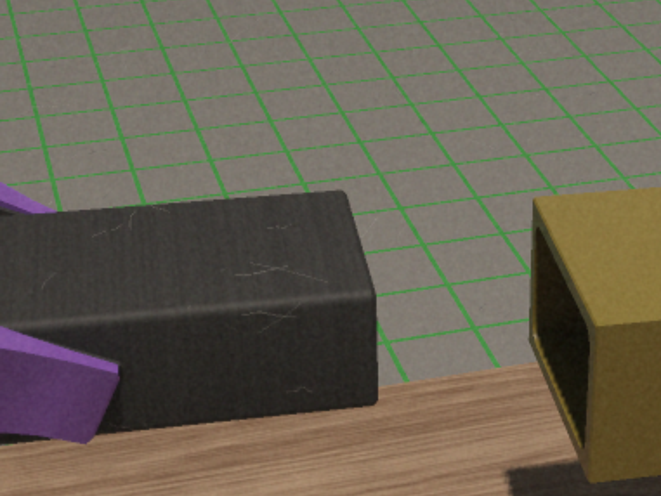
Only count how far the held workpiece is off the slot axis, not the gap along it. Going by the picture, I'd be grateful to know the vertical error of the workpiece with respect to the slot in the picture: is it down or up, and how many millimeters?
Up, 11 mm
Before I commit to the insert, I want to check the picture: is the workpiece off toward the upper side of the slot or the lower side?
It's off toward the upper side in the picture.
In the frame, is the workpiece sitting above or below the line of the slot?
Above
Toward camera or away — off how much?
19 mm toward the camera.
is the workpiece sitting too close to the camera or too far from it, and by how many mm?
too close to the camera, 19 mm
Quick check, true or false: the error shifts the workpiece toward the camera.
True
